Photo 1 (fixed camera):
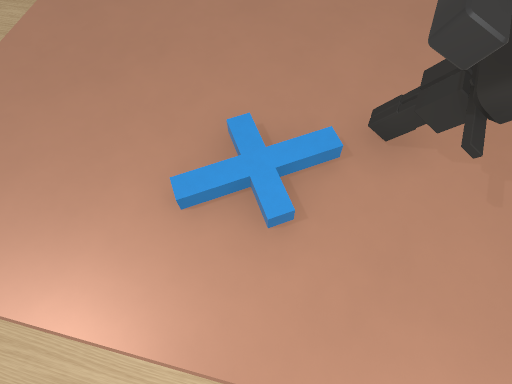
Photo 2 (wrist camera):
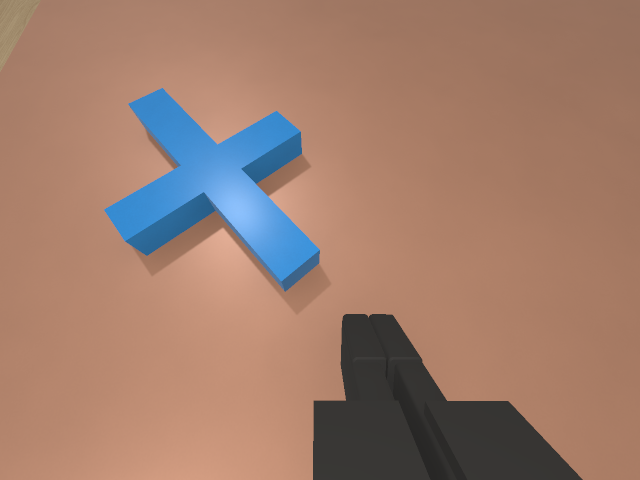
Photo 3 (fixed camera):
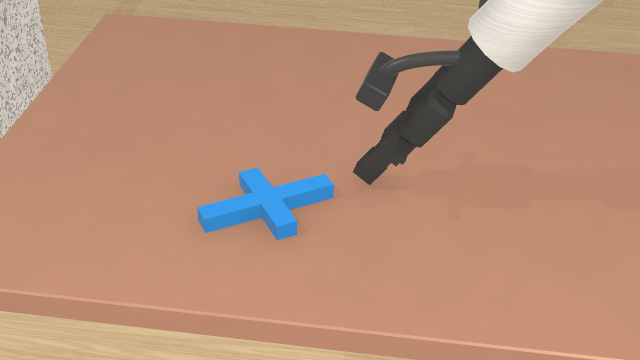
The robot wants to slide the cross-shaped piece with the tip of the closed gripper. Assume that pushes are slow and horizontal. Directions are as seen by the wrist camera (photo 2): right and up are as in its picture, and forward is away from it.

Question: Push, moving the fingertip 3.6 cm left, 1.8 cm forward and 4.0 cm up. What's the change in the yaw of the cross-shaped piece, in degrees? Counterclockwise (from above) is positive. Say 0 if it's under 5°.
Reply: 0

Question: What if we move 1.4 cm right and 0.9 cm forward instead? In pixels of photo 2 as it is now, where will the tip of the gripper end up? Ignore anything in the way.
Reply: (395, 334)
